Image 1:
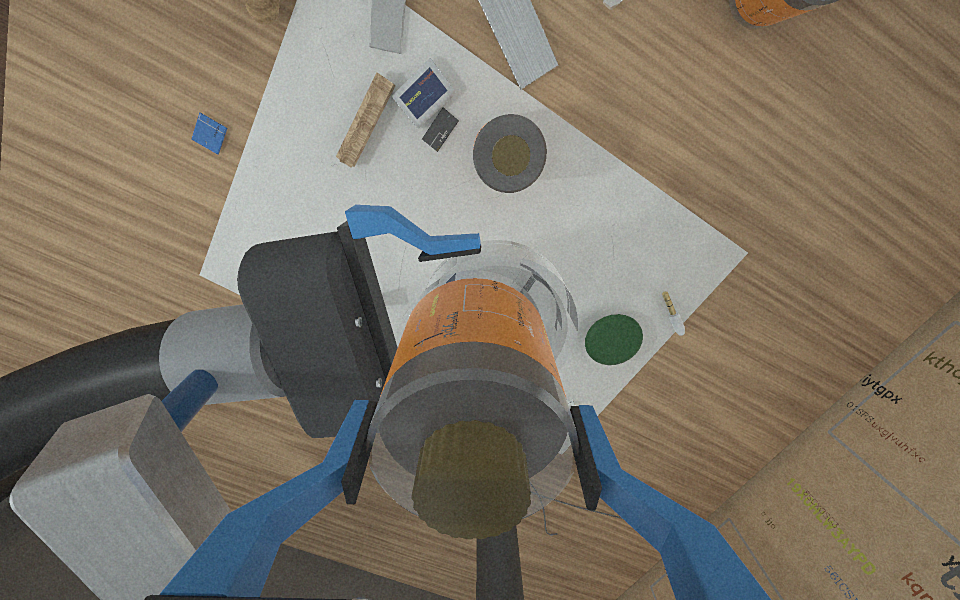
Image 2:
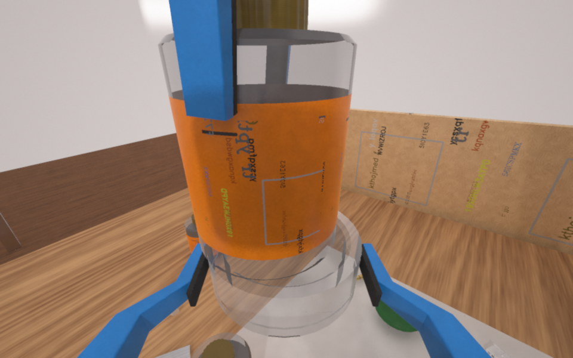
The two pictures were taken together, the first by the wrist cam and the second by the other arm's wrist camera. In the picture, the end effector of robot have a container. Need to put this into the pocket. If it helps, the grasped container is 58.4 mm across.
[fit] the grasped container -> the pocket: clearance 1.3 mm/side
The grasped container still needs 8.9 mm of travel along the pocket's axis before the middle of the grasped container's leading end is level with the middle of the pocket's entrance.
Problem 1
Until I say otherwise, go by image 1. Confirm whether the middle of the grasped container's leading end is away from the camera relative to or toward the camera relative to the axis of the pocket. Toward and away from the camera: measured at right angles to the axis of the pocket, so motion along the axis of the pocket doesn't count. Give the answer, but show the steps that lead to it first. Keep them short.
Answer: Image 1: leading end at [475, 331], pocket at [497, 331]
Image 2: leading end at [268, 230], pocket at [284, 233]
Let g be the gap along the axis, d the offset away from image 1's camera, and s the offset to the right in image 1
s ≈ -10.0 mm
In image 1 it looks -1.3 mm out along the axis: 0.49 g + 0.87 d + 0.05 s = -1.3
In image 2 it looks 1.3 mm out along the axis: 0.79 g - 0.06 d + 0.61 s = 1.3
Solving: g = 8.9 mm, d = -5.9 mm
Answer: toward

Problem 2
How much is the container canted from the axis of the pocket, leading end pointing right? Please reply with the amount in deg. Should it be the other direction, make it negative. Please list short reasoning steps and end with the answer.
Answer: Leading end at [475, 331]
50 mm back along its center line: [473, 405]
If it were straight, that would be at [476, 406]
The difference has a component of 2.6 px left
At about 3.08 px/mm, that's 2.6 / 3.08 = 0.8 mm
Its back end leans asin(0.8 / 50) = 1° that way, so its leading end points right
Answer: 1
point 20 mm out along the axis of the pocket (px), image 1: [500, 355]
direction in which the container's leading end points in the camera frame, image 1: [0.01, -0.43, 0.90]
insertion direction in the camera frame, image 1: [-0.01, -0.43, 0.90]
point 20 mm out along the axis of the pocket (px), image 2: [284, 198]
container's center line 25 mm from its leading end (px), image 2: [266, 180]
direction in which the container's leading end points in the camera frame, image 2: [0.01, 0.89, 0.45]
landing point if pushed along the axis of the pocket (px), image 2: [269, 245]
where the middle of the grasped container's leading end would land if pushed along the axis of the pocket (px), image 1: [475, 321]

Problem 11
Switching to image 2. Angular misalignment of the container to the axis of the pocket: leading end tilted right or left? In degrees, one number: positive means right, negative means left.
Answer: 0
